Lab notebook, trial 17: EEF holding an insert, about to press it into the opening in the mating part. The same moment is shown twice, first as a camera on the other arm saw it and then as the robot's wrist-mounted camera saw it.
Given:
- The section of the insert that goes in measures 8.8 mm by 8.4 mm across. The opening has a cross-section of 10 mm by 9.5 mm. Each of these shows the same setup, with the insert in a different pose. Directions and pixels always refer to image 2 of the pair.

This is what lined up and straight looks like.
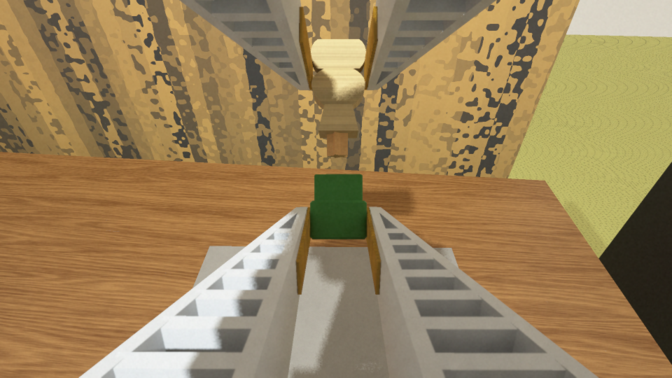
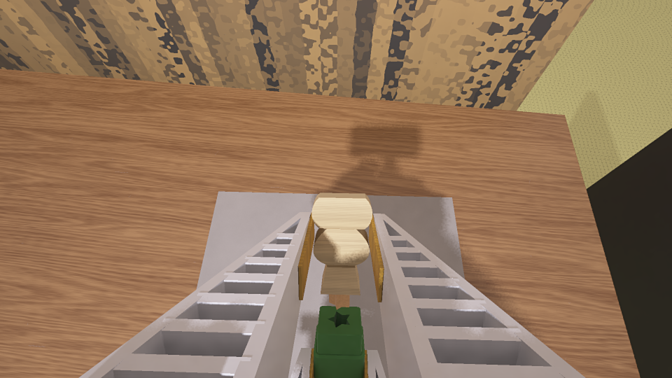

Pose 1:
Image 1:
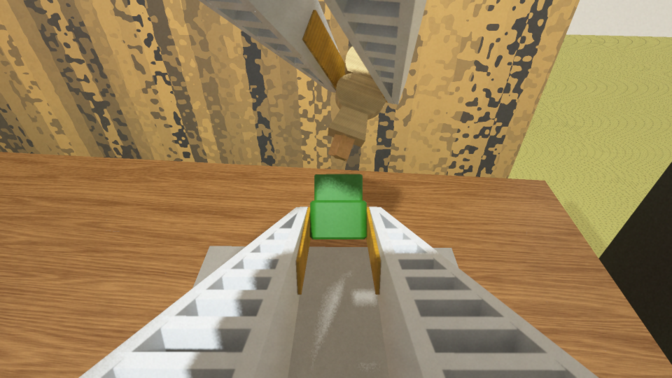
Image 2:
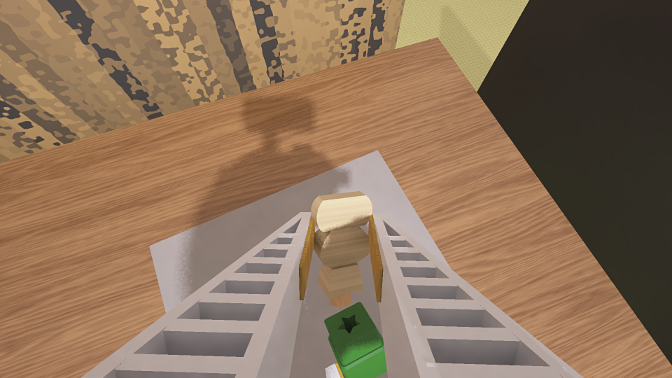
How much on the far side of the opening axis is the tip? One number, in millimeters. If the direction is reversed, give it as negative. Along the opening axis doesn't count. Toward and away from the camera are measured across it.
3.9

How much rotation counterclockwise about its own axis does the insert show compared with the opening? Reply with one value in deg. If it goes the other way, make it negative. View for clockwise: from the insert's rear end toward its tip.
3

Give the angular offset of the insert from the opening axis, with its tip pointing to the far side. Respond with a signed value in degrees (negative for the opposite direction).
-2
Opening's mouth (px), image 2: x=348, y=323
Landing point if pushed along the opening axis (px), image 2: x=345, y=317

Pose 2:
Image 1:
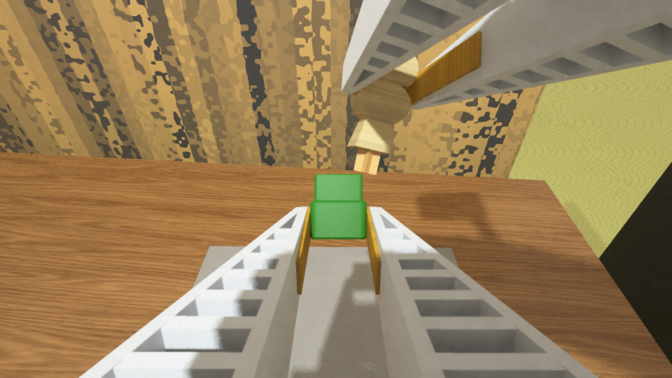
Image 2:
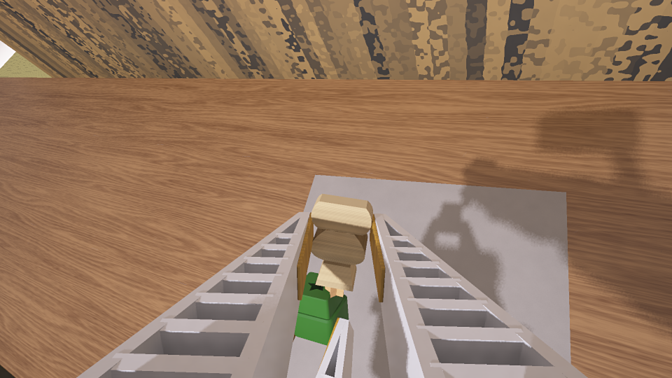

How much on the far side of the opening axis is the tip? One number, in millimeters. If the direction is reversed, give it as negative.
-7.4

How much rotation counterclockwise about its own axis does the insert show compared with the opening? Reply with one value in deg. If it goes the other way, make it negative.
14

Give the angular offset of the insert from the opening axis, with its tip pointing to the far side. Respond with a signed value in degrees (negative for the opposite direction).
13
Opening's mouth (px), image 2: x=317, y=284
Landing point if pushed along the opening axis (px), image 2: x=335, y=293

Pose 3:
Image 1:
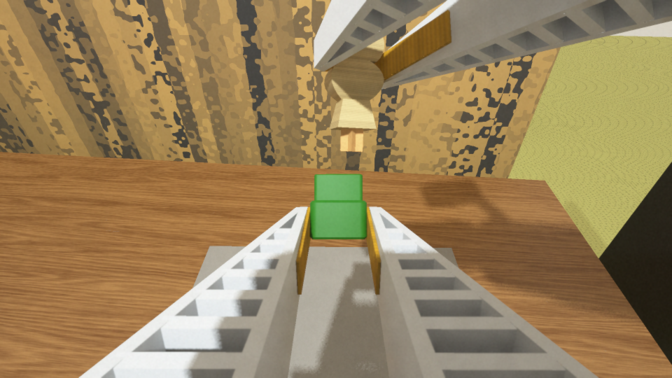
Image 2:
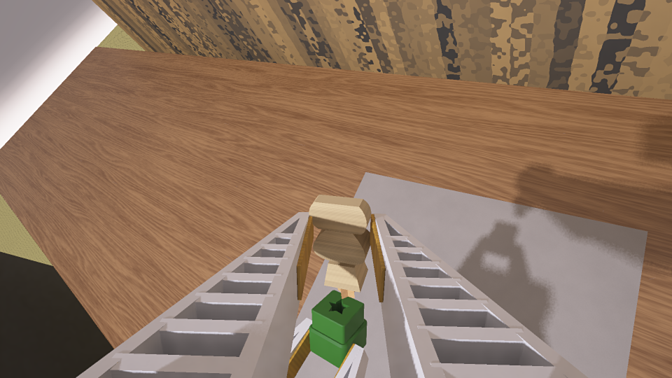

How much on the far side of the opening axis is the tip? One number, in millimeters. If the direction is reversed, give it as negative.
-2.8

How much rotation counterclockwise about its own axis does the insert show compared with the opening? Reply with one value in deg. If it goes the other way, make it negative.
16

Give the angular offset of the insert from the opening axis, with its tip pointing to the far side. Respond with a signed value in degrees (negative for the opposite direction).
9
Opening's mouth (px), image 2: x=338, y=306
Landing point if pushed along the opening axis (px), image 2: x=348, y=310

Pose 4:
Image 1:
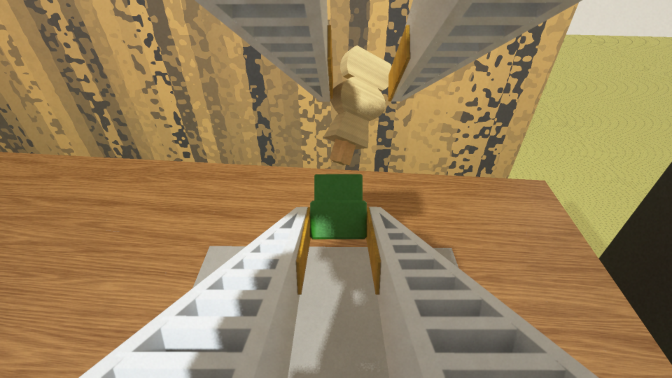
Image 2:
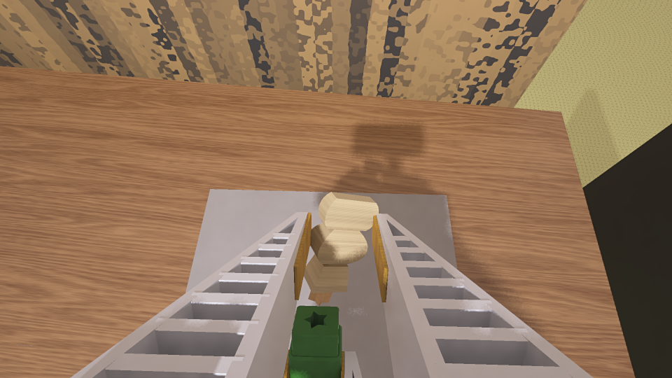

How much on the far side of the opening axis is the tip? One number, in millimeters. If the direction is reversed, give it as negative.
4.8

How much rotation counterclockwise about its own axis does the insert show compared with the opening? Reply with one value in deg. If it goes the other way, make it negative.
26

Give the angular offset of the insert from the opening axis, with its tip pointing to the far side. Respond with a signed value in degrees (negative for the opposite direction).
2
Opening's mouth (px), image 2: x=316, y=319
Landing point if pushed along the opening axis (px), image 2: x=318, y=311

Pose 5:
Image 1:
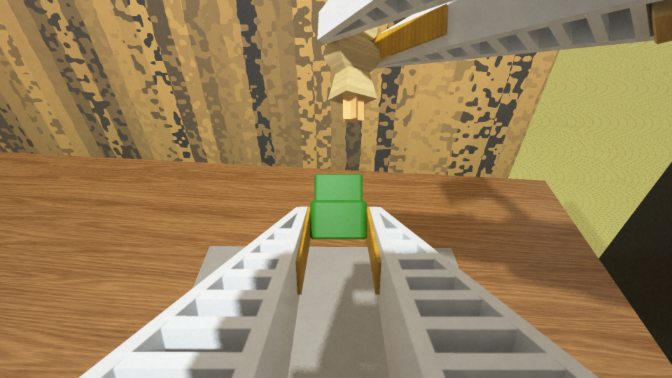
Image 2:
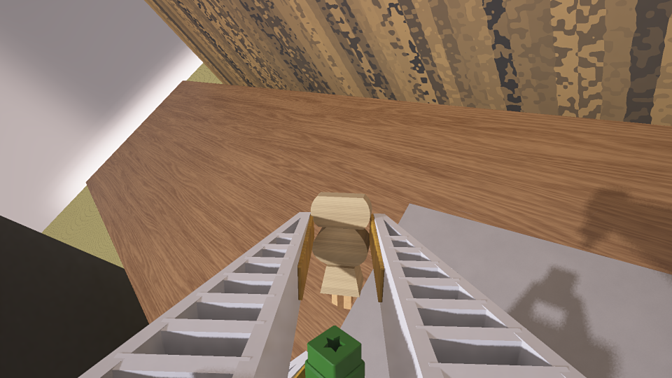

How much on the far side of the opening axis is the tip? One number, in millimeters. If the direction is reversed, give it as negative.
-4.0

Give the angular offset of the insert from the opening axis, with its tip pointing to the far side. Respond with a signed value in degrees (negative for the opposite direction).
0
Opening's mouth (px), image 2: x=334, y=343
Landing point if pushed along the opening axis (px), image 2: x=343, y=350
